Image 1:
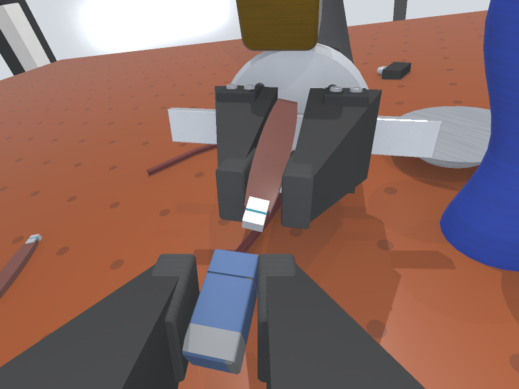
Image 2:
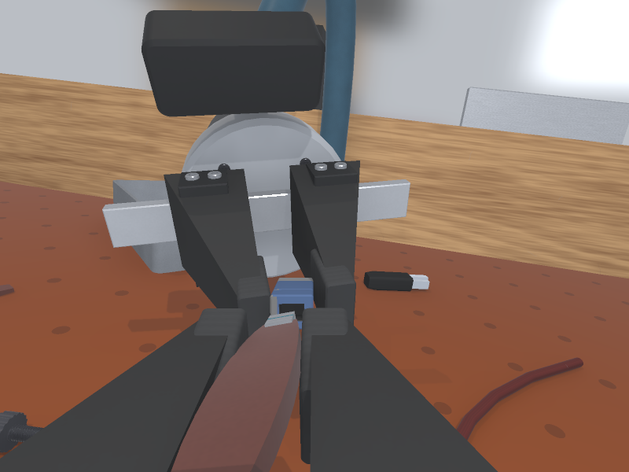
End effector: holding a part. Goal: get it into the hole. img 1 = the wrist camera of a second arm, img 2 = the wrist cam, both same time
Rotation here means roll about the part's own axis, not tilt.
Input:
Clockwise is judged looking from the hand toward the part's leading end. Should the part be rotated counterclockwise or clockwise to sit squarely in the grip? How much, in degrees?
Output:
10.3° clockwise

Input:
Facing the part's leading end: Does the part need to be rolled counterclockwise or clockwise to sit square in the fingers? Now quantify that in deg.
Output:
10.3° counterclockwise
